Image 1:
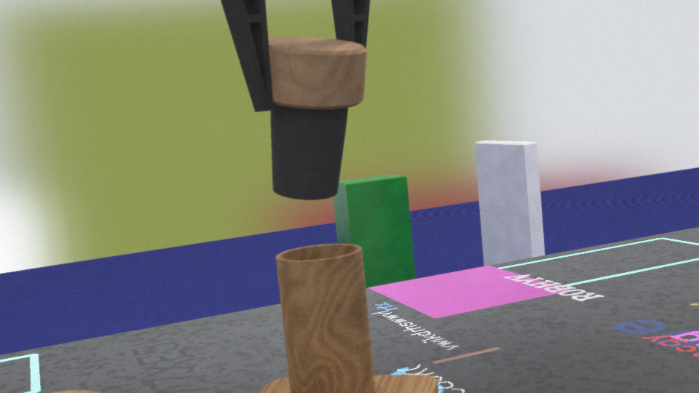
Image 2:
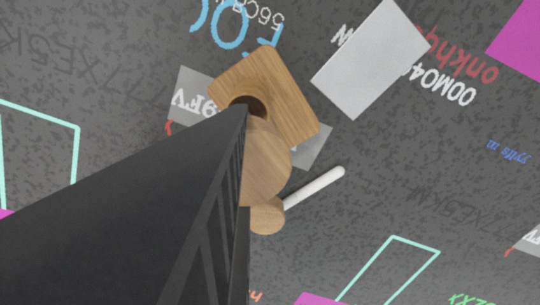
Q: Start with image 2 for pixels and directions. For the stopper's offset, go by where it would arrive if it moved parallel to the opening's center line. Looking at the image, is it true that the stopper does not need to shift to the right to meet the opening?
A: No

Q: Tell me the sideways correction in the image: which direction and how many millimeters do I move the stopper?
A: Right, 4.8 mm

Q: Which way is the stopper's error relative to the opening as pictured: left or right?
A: Left

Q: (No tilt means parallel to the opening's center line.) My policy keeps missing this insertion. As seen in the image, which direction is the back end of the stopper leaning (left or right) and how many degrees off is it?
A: Right, 13 degrees

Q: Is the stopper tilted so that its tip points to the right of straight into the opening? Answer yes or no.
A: no
